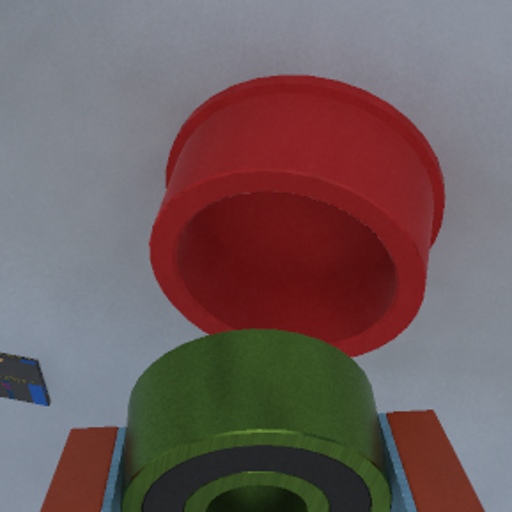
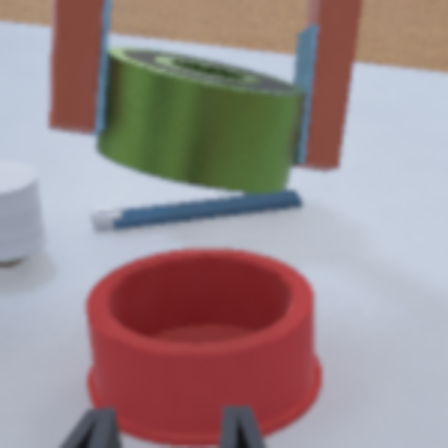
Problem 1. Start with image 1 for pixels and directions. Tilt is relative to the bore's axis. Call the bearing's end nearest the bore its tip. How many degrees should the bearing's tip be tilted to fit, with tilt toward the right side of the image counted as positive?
12.6°
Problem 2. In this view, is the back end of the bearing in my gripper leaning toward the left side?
No
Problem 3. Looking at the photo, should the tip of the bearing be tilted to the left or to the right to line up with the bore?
To the right.
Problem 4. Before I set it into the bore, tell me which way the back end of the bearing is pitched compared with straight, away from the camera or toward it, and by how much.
Toward the camera by 8.7°
